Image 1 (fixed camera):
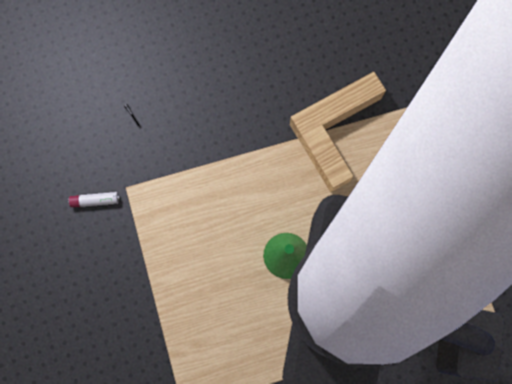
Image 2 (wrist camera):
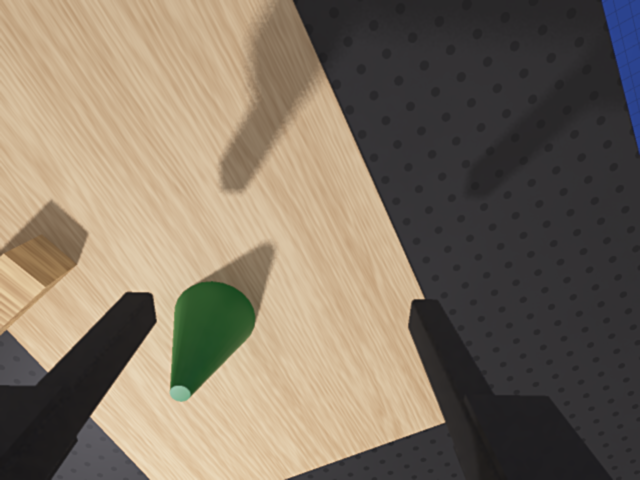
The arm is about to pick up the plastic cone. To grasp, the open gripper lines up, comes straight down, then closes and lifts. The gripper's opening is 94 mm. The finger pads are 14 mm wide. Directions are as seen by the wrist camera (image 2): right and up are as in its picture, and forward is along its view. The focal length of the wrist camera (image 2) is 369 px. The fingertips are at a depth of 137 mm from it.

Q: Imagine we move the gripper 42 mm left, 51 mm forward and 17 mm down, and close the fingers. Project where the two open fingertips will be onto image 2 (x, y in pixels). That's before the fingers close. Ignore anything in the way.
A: [116, 323] and [302, 327]

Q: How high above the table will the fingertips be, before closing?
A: 8 mm

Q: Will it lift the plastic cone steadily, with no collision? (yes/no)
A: yes

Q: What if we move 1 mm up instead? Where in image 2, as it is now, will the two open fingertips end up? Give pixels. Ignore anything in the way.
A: [156, 304] and [409, 310]

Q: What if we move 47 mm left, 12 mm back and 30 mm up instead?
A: [0, 225] and [280, 233]
